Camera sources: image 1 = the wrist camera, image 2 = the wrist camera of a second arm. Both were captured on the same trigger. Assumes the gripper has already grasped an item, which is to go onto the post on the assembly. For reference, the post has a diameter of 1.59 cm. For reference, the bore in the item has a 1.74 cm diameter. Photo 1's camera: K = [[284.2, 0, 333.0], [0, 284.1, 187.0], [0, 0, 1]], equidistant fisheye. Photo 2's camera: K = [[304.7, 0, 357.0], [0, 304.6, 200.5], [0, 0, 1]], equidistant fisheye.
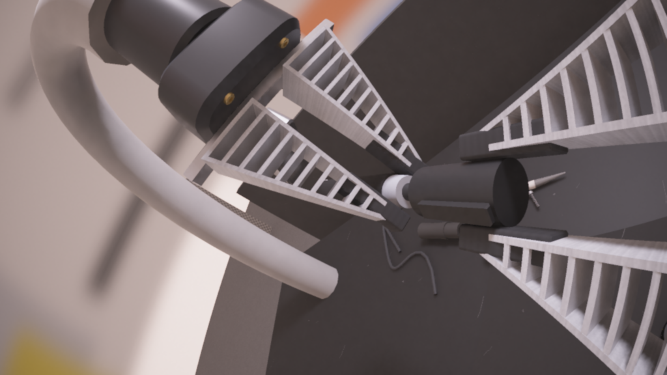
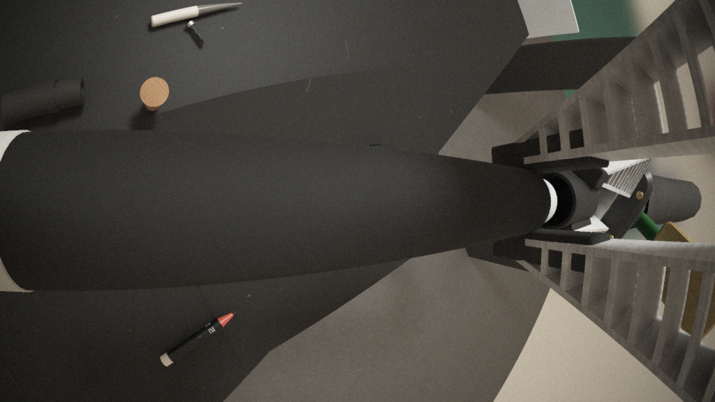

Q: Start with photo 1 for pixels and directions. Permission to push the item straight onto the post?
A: Yes. It's lined up and straight, so slide it straight on.
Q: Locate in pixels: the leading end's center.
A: (427, 192)
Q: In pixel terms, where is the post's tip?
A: (418, 192)
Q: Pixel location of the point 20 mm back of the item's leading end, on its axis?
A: (464, 192)
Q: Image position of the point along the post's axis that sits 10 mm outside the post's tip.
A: (433, 192)
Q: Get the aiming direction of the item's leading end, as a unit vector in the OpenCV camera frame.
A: [-0.35, 0.01, 0.94]
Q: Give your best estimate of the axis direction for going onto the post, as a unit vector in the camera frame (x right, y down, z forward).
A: [-0.35, 0.01, 0.94]
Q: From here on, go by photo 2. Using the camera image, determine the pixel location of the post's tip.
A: (543, 200)
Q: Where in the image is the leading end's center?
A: (549, 200)
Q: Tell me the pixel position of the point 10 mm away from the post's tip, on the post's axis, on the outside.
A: (553, 200)
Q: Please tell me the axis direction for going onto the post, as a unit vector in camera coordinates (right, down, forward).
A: [-0.83, 0.01, -0.56]
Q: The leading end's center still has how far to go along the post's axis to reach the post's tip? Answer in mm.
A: 6.3 mm
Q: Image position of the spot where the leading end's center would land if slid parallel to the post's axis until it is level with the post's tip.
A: (543, 200)
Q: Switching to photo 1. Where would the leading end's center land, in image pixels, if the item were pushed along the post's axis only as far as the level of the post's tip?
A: (418, 192)
